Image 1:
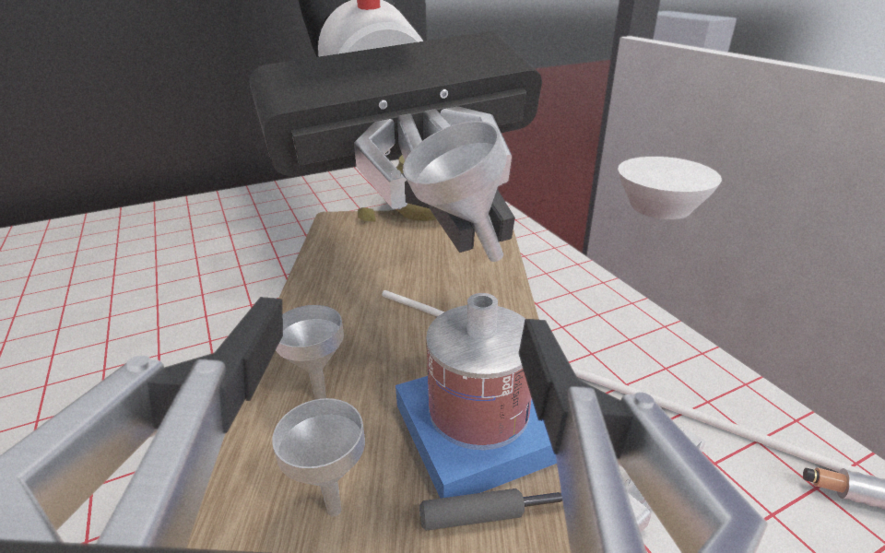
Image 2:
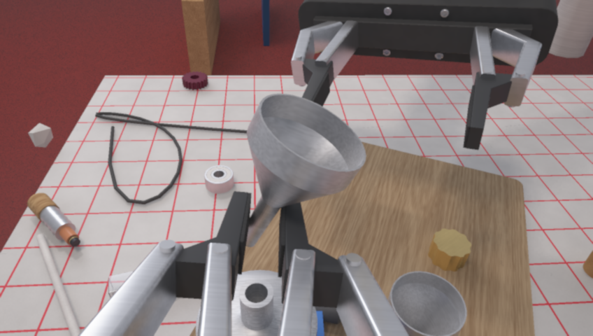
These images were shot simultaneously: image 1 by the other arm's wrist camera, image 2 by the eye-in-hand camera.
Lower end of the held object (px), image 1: (496,256)
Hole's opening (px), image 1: (482,301)
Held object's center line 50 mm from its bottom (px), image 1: (457,168)
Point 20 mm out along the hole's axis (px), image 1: (483,266)
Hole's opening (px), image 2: (256,292)
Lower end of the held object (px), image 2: (247,240)
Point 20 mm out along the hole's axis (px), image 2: (255,264)
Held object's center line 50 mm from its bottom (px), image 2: (302,149)
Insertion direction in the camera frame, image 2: [-0.04, 0.77, 0.63]
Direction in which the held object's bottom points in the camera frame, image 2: [-0.44, 0.72, 0.54]
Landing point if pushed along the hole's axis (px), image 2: (249,281)
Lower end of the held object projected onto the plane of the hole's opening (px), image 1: (493,306)
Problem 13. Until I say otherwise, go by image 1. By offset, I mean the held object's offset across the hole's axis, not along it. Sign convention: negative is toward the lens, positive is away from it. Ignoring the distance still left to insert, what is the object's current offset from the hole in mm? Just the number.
-3.6
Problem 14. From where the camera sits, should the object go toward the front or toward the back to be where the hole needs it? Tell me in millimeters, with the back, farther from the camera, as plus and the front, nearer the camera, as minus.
+3.6 mm
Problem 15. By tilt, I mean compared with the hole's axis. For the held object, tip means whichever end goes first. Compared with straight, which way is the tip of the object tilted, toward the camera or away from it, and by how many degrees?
Away from the camera, 13.3°
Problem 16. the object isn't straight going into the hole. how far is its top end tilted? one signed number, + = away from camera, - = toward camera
-13.3°
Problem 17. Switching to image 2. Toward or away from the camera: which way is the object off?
Away from the camera
